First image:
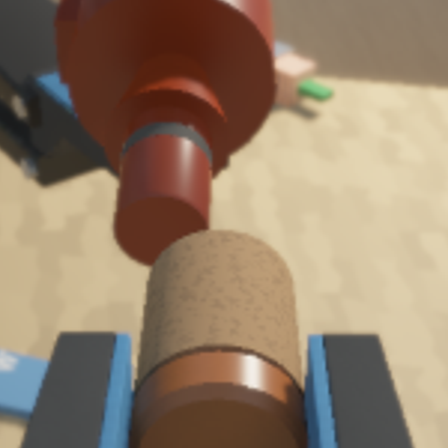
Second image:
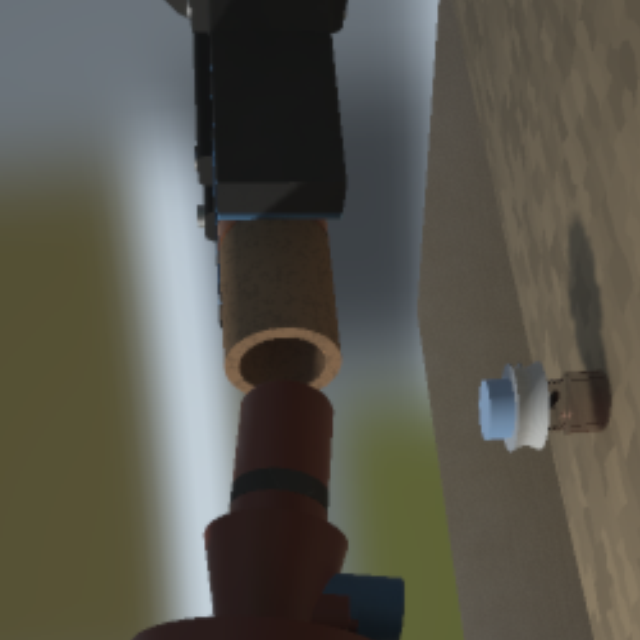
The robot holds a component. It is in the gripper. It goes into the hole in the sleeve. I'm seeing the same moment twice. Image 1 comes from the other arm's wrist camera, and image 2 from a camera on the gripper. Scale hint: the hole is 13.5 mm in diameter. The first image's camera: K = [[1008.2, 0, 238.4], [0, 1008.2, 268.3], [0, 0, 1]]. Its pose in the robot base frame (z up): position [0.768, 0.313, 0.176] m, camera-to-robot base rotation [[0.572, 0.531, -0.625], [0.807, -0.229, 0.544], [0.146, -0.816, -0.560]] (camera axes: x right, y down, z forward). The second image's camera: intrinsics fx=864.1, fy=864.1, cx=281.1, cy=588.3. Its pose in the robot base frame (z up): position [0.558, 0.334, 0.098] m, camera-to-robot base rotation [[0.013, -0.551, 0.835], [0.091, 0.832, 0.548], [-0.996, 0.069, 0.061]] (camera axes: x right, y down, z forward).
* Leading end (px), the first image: (161, 233)
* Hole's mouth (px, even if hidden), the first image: (220, 292)
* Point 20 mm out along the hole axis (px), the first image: (221, 211)
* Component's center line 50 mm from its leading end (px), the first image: (174, 49)
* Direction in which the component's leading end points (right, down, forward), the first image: [0.01, 0.66, -0.75]
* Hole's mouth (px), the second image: (282, 366)
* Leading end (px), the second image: (287, 407)
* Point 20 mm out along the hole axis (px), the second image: (291, 478)
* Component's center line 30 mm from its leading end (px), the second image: (270, 602)
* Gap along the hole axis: 12.9 mm
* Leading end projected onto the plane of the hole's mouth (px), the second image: (281, 332)
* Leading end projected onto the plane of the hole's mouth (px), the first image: (155, 288)
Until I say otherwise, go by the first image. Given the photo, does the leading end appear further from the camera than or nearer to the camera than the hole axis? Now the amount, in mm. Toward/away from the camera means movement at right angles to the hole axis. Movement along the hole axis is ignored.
Nearer, 0.1 mm
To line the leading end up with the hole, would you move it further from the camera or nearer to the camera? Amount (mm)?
Further, 0.1 mm
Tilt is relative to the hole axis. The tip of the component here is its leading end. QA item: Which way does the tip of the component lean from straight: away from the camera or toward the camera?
The tip leans 8° away from the camera.
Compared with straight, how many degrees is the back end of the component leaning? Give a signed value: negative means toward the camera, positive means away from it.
-8°
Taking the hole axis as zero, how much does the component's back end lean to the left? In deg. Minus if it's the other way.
1
